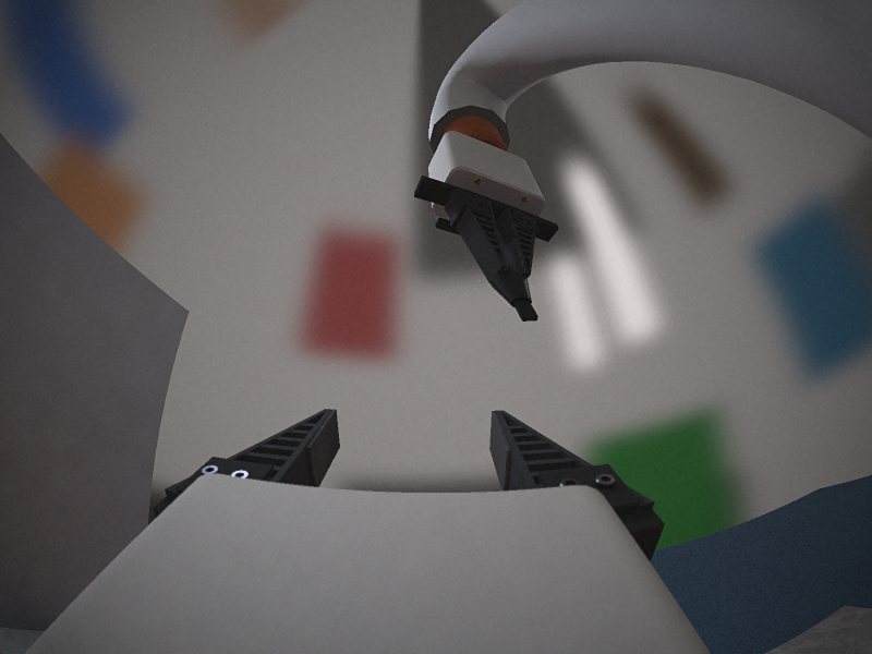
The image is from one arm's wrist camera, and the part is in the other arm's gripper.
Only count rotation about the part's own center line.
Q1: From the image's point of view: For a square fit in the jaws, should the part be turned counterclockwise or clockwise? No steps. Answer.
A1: clockwise
